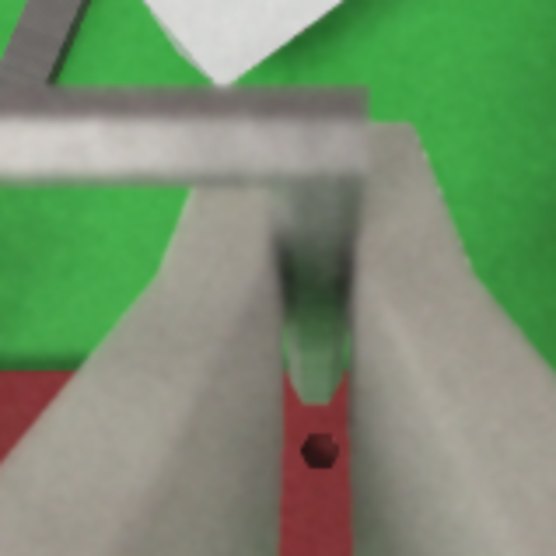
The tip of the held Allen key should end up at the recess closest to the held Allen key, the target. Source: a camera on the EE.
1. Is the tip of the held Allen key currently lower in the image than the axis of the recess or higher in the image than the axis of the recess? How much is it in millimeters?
1 mm lower
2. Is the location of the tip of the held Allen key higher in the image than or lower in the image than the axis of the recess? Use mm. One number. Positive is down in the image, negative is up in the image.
1
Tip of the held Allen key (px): [315, 381]
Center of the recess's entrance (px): [320, 451]
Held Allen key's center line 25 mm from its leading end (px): [315, 337]
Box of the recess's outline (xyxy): [300, 433, 339, 469]
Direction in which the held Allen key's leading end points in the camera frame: [0.00, 0.26, 0.96]
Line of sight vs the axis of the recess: 6°
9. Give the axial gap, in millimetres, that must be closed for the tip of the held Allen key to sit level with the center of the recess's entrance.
Unclear from nearly end-on: roughly 64 to 88 mm. A look from the side would settle it.
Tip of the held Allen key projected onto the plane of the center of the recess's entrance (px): [315, 455]
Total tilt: 0°
